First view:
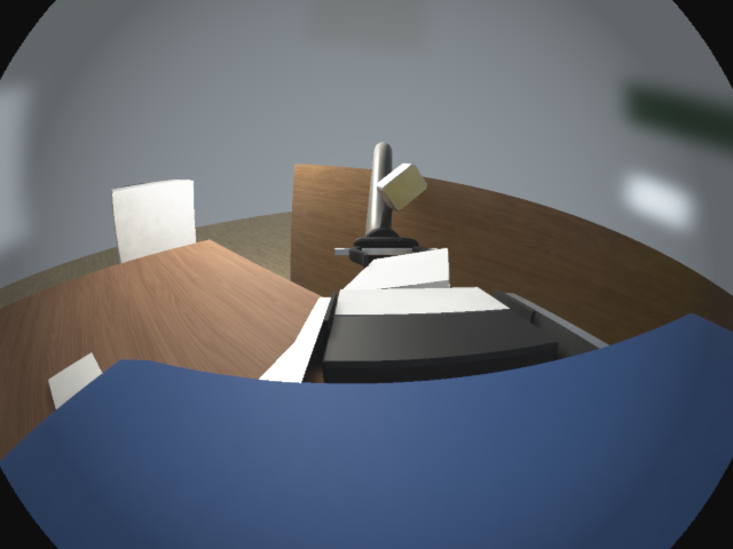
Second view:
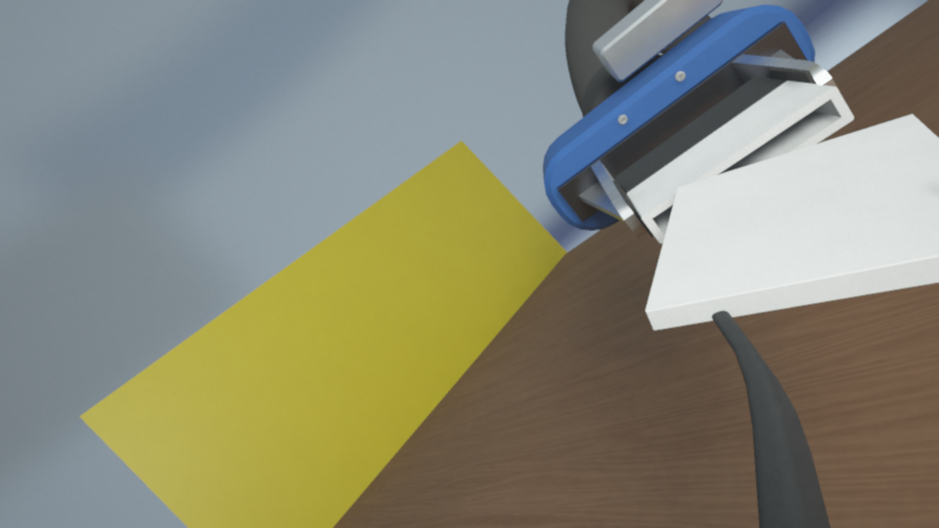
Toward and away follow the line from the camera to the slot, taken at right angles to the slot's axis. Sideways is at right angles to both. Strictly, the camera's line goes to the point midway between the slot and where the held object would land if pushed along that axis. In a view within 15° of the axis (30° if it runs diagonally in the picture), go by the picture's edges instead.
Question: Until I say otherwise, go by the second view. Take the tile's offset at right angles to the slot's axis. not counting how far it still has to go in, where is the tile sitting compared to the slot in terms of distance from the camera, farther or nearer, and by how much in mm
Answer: farther, 3.3 mm
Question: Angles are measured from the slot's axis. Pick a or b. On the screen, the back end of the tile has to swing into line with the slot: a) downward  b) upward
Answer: b
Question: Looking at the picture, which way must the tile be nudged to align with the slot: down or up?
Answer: Down
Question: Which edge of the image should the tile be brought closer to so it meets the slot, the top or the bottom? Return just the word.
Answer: bottom
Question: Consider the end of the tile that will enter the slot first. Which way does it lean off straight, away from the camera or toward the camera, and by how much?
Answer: Away from the camera, 13°
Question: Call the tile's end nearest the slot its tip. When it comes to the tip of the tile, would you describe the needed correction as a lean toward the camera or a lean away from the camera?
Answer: Toward
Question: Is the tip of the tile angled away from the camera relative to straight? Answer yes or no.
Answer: yes
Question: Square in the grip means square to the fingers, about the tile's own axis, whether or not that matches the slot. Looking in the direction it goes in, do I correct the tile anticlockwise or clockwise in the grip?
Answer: anticlockwise
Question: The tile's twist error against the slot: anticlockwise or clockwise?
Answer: The twist error is clockwise.
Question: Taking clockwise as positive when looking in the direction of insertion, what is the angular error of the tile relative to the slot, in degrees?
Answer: 13°
